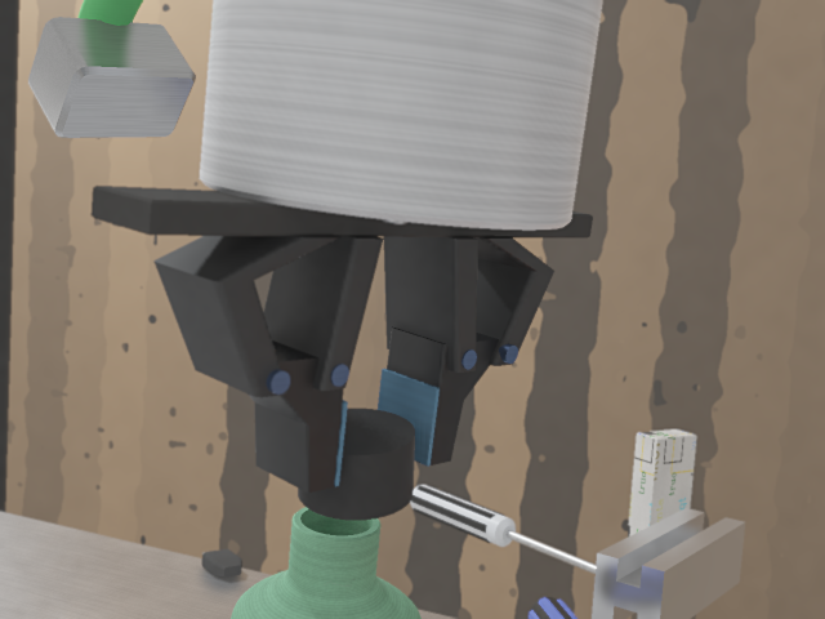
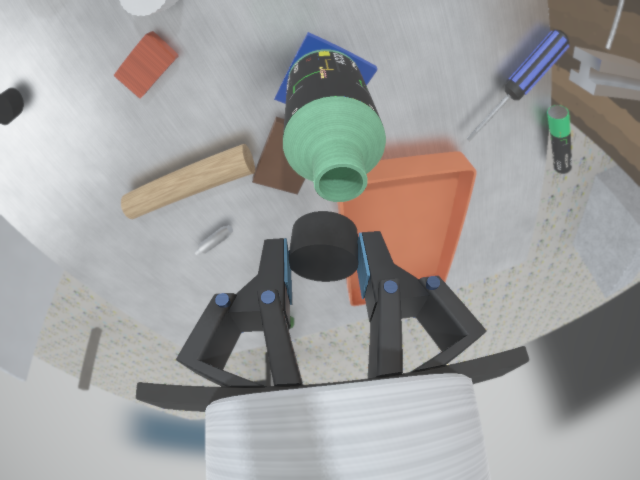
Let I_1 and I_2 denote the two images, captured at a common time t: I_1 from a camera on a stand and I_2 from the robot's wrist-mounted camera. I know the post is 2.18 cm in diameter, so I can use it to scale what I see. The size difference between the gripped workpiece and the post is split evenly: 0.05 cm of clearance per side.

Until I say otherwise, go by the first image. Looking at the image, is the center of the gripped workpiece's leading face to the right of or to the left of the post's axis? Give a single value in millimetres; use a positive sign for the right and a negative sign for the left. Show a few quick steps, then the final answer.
Leading end at [355, 493], post at [336, 520]
Gap along the axis ≈ 13.5 mm
Pushed straight on, it lands at [350, 547]
Its miss has a component of 16.2 px to the right
Scale that way ≈ 4.2 px/mm
Offset = 16.2 / 4.2 = 3.9 mm
So: 3.9
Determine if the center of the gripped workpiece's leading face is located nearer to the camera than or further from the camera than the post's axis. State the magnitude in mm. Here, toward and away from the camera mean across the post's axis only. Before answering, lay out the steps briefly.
The first image: leading end at [355, 493], post at [336, 520]
The second image: leading end at [324, 232], post at [341, 184]
Let g be the gap along the axis, d the offset away from the first image's camera, and s the offset to the right in the first image
s ≈ 3.9 mm
In the first image it looks 6.4 mm out along the axis: 0.92 g + 0.4 d = 6.4
In the second image it looks -9.2 mm across the axis (right is positive): 0.78 d + 0.63 s = -9.2
Solving: g = 13.5 mm, d = -14.9 mm
So: 14.9 mm nearer
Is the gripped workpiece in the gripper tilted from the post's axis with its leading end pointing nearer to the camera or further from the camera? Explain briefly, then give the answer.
If it were straight, the gripped workpiece would be seen about 68° from end-on
It's seen about 63° from end-on
Its back end leans 68 - 63 = 5° nearer to the camera, so its leading end points further from the camera
So: further
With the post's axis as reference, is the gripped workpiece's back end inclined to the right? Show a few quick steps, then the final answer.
Leading end at [355, 493]
10 mm back along its center line: [356, 452]
If it were straight, that would be at [359, 451]
The difference has a component of 3.1 px to the left
At about 4.43 px/mm, that's 3.1 / 4.43 = 0.7 mm
Its back end leans asin(0.7 / 10) = 4° that way, so its leading end points to the right
So: no
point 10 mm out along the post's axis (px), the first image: [340, 481]
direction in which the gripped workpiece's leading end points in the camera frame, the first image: [-0.03, 0.96, 0.29]
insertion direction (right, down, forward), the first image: [-0.10, 0.97, 0.20]
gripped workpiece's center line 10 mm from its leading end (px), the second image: [323, 252]
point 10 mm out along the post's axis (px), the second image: [343, 201]
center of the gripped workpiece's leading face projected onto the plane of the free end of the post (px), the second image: [322, 207]
